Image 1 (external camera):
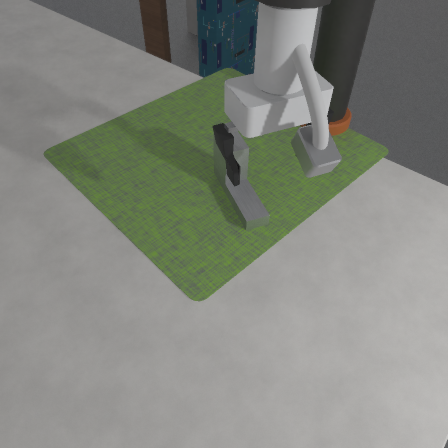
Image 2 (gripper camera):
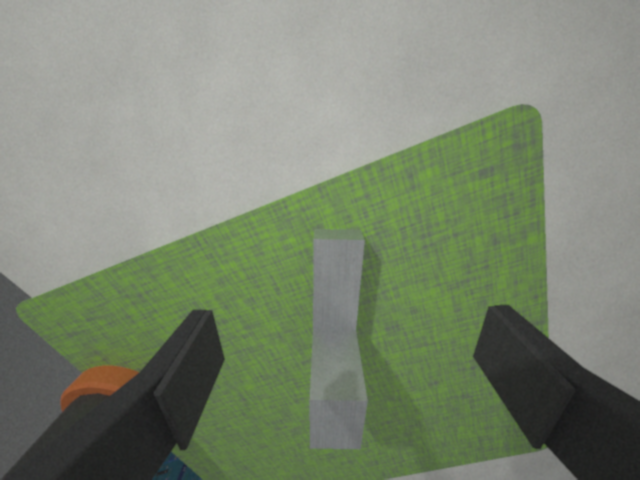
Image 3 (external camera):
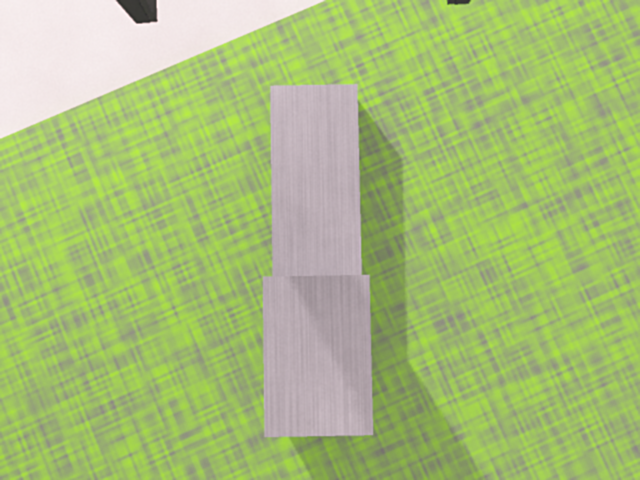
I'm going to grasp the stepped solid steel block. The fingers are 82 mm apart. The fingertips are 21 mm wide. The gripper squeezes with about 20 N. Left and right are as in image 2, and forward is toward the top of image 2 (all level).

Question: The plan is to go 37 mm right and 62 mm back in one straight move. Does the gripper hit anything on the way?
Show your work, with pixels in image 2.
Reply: Path of the gripper's tip: [348, 333] to [429, 446]
Height above the table: 105 mm to 105 mm
Nothing is in the way.
Answer: No.
